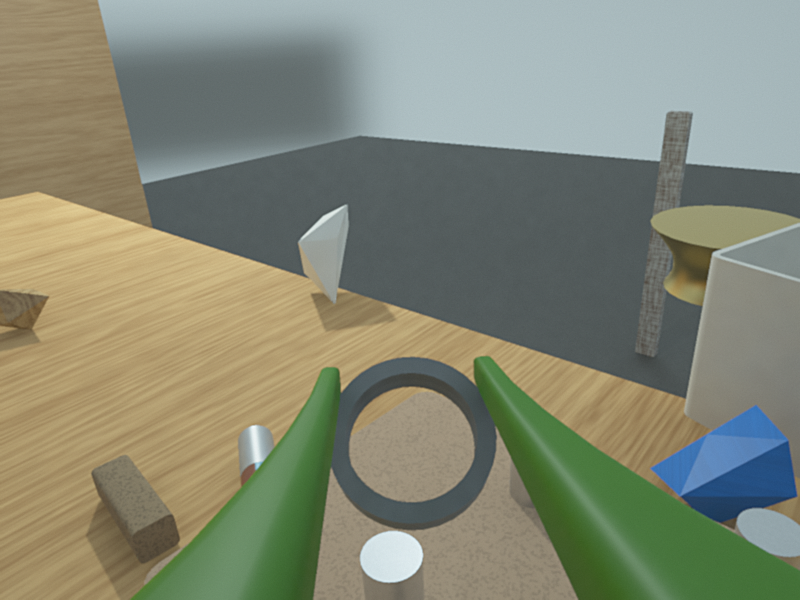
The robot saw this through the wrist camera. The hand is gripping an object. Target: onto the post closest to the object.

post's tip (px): (391, 555)
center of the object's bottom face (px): (411, 445)
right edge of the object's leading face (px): (491, 439)
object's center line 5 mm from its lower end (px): (411, 437)
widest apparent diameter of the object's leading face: 161 px
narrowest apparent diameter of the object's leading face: 158 px
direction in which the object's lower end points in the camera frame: [0.03, 0.52, 0.86]
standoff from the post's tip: 30 mm
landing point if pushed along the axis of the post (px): (417, 552)
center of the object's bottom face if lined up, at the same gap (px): (382, 448)
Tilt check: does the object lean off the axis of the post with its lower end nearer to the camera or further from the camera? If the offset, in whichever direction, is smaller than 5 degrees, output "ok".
further
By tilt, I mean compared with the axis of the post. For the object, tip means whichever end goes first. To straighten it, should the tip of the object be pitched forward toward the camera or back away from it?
The tip should be pitched forward toward the camera.
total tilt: 34 degrees
